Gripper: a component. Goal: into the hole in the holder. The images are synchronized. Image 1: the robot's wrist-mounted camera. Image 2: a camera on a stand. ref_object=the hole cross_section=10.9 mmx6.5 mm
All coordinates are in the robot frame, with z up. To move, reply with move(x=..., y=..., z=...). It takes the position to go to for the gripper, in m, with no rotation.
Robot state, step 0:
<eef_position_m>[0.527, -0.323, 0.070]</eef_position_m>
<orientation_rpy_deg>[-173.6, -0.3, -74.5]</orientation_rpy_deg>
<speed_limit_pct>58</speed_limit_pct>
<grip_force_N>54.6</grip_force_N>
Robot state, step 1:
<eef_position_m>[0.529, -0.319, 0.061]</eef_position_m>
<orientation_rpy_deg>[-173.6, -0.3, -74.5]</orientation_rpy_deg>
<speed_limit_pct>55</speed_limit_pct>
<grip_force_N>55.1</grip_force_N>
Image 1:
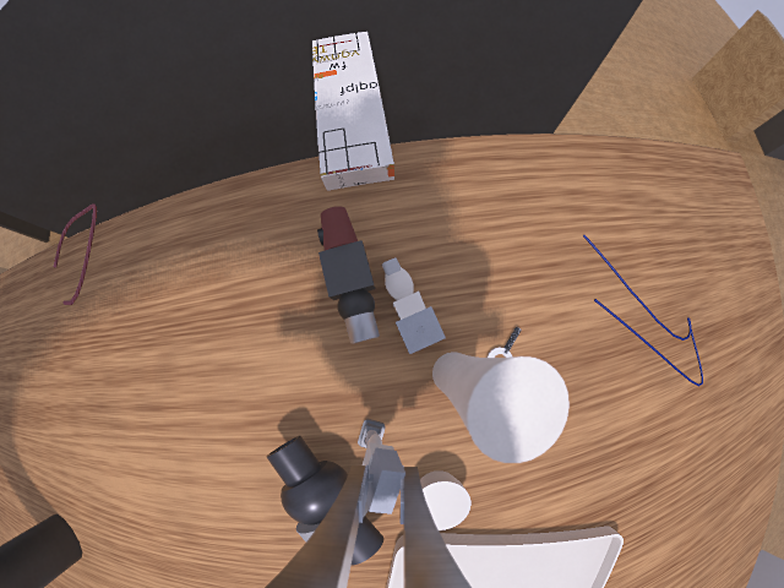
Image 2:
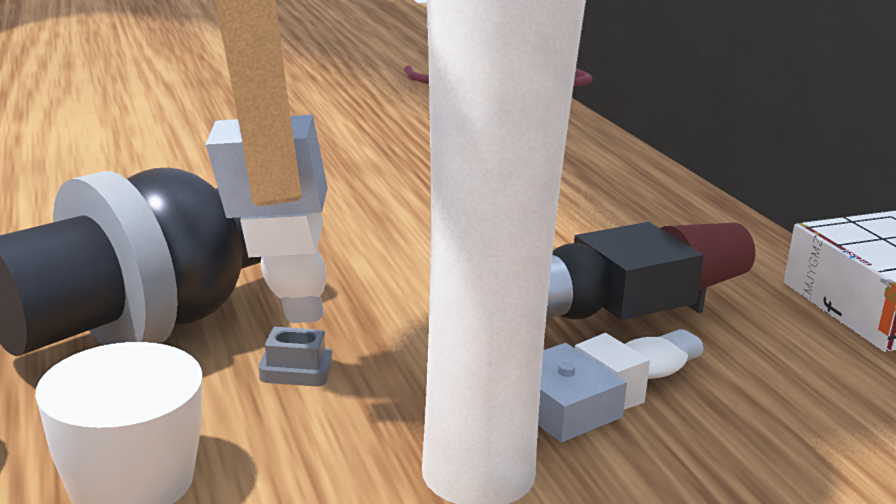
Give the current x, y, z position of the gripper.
[0.529, -0.319, 0.061]
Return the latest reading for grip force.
55.1 N
